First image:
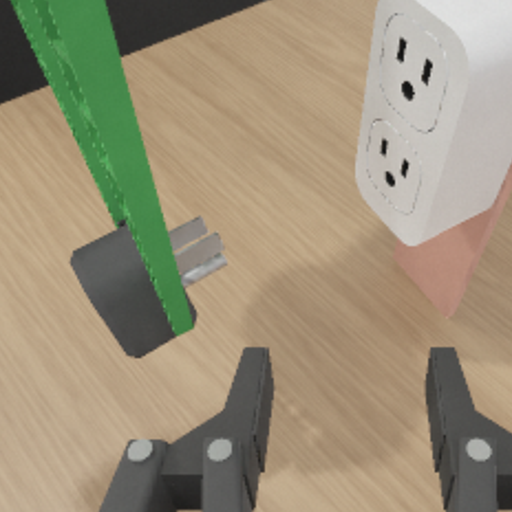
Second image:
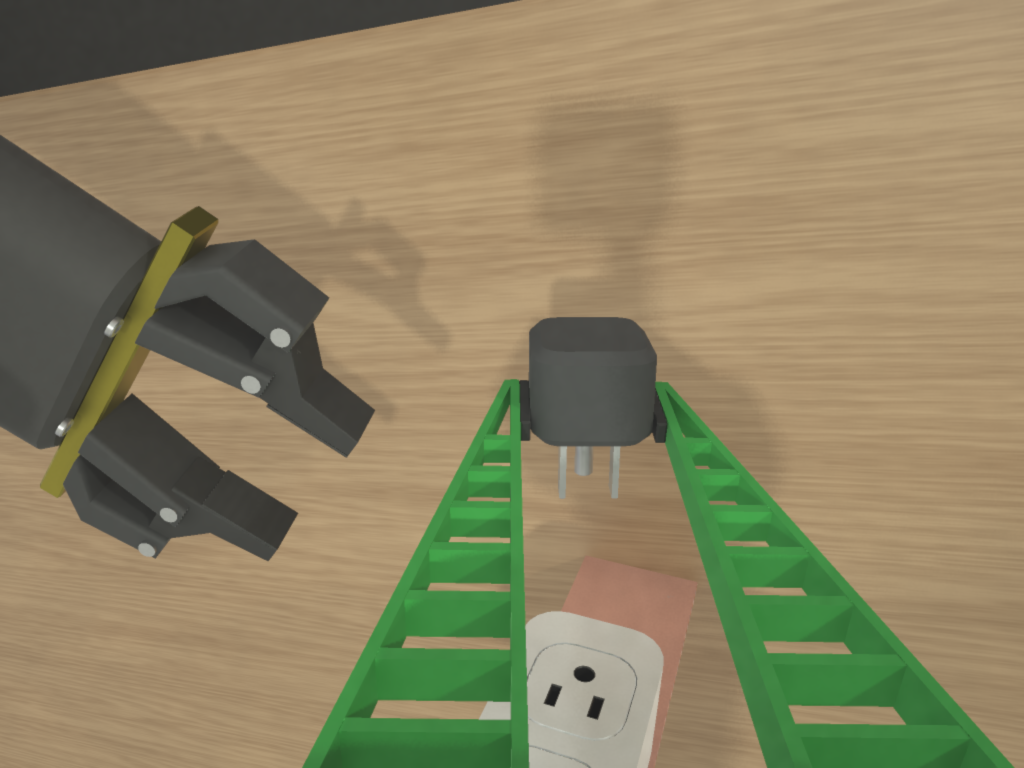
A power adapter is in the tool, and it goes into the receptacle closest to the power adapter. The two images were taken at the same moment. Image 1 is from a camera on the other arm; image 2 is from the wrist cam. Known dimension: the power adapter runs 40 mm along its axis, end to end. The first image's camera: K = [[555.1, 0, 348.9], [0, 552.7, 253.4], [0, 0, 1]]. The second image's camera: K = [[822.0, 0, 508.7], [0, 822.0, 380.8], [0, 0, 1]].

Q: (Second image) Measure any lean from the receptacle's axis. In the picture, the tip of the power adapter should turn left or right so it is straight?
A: left

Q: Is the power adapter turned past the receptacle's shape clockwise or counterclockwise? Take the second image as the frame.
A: counterclockwise

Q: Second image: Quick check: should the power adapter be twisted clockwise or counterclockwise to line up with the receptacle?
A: clockwise

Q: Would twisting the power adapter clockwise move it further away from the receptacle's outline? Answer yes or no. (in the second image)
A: No

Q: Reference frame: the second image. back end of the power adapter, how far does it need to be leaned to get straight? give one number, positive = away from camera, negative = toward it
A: -5°

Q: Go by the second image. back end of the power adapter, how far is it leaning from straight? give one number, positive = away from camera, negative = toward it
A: +5°

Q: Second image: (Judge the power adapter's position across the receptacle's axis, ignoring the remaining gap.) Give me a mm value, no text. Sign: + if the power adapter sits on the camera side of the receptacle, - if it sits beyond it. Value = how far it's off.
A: 1.1

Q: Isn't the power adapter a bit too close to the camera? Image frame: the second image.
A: Yes

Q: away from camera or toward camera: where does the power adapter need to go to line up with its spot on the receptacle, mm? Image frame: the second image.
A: away from camera, 1.1 mm

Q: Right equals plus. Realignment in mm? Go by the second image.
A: 2.5 mm

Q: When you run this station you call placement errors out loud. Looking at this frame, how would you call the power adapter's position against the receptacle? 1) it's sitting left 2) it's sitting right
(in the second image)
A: 1
